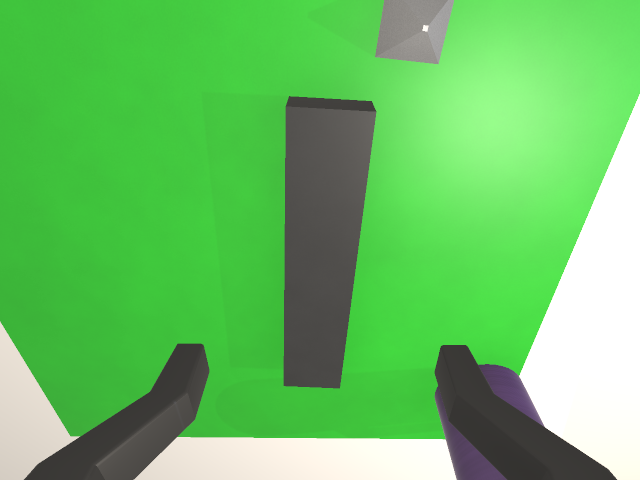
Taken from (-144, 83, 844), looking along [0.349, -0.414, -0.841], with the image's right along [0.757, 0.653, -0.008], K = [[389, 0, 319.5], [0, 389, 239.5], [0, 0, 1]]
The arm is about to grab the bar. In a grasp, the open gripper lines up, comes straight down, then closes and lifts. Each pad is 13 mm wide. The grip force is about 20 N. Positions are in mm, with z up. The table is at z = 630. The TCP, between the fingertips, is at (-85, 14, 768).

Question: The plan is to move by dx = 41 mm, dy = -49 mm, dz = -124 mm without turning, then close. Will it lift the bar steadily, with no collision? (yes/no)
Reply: yes

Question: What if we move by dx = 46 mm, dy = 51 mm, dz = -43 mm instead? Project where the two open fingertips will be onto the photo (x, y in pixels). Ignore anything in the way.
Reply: (416, 252) and (597, 253)

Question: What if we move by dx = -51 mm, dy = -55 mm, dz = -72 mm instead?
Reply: (87, 245) and (232, 246)
